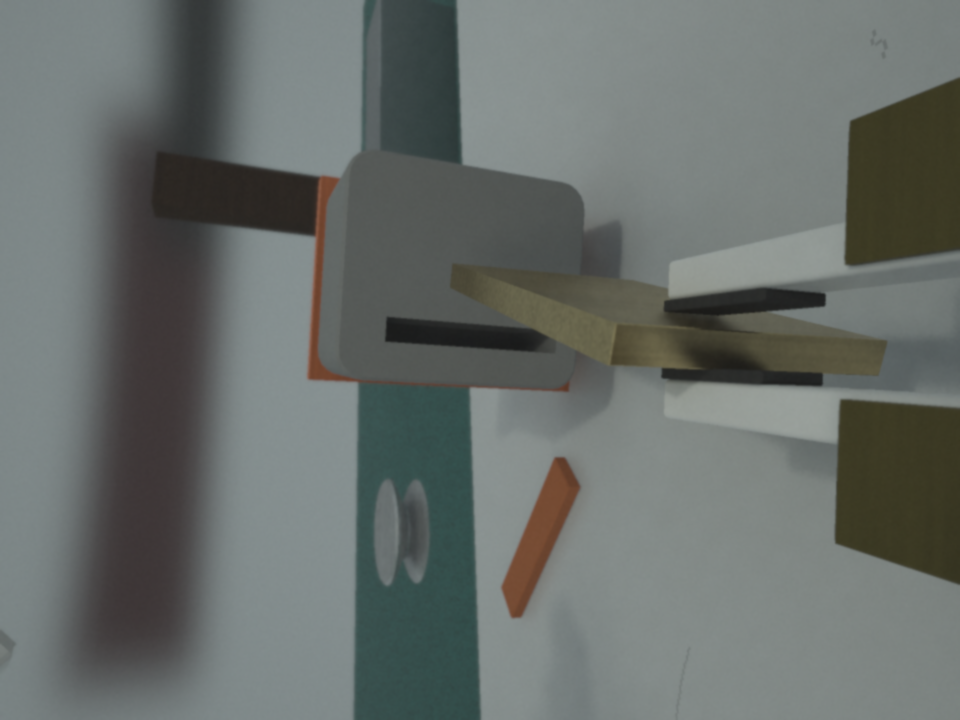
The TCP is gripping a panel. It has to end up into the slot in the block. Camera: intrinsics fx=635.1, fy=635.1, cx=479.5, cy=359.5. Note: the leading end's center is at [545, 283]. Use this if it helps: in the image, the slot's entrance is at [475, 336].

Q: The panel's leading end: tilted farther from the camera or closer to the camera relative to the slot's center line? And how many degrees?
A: 3° farther
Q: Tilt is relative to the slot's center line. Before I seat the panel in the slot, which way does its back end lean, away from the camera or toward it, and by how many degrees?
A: Toward the camera, by 3 degrees.
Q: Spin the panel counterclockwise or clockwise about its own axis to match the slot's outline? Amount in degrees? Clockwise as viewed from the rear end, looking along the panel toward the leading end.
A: 1° clockwise
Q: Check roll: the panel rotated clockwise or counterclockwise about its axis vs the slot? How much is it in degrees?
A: 1° counterclockwise
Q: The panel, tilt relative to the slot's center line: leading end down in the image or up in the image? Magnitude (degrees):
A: 13° up
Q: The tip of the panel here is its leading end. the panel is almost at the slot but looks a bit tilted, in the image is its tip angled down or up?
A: its tip is angled up.
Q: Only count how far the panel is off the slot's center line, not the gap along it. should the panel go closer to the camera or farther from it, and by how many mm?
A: closer to the camera, 13 mm
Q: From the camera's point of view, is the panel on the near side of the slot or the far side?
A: The far side.
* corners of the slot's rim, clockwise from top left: [386, 316], [556, 330], [555, 353], [384, 341]
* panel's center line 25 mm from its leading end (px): [592, 298]
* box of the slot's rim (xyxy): [384, 316, 556, 353]
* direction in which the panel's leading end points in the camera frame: [-0.33, -0.25, 0.91]
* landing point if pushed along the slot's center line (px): [508, 292]
